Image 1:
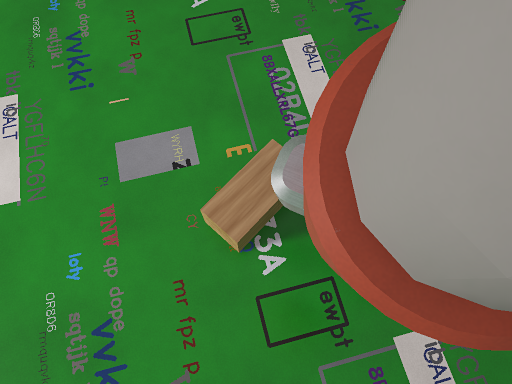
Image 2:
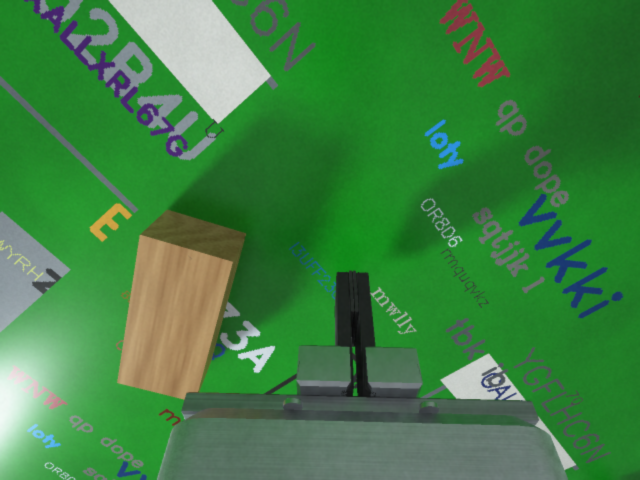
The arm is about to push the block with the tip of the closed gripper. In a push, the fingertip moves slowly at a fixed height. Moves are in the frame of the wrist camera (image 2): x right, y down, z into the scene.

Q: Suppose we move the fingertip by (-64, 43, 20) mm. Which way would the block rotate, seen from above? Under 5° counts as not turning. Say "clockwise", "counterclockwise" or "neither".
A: clockwise

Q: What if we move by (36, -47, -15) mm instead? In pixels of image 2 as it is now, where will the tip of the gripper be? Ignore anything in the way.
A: (464, 151)

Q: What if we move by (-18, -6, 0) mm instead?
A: (300, 272)

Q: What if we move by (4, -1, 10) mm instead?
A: (359, 282)

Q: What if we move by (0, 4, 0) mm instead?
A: (350, 299)

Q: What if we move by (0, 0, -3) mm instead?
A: (351, 290)
